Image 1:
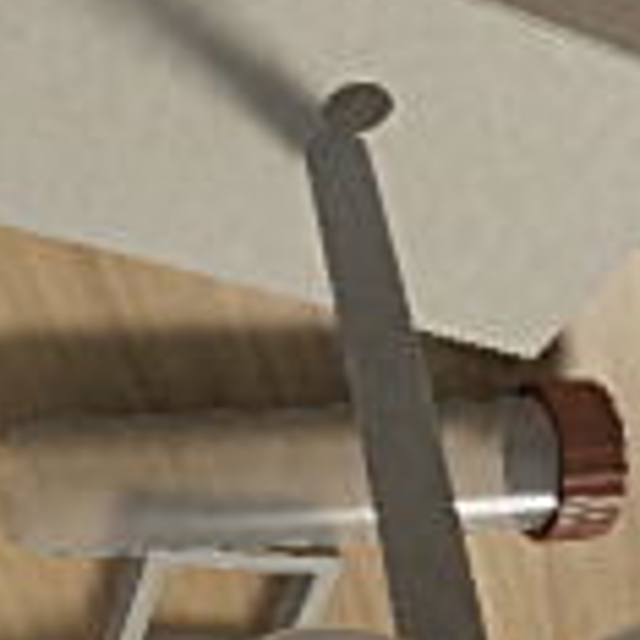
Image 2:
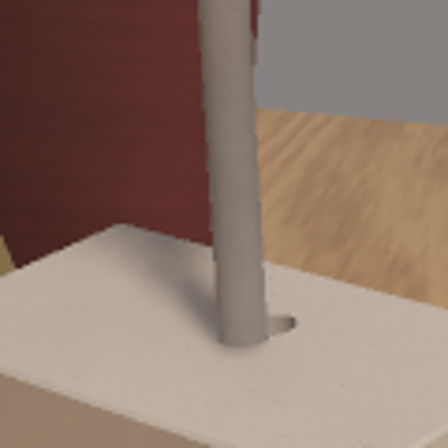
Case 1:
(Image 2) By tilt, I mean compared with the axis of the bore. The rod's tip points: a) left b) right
a

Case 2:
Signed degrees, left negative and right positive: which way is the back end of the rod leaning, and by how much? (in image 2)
+4°

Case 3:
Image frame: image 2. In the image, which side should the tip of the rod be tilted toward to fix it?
Right

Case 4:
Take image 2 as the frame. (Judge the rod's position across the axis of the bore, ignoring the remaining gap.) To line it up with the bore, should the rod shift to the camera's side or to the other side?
the other side

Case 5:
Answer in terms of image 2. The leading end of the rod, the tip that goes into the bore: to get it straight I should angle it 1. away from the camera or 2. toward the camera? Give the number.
1

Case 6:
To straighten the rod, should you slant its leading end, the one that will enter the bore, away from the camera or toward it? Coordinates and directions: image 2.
away

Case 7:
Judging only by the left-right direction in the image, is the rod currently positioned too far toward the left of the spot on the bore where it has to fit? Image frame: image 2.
Yes

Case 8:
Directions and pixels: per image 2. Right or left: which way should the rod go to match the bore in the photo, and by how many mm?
Right, 3.1 mm

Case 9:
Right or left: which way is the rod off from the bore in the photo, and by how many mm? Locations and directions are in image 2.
Left, 3.1 mm
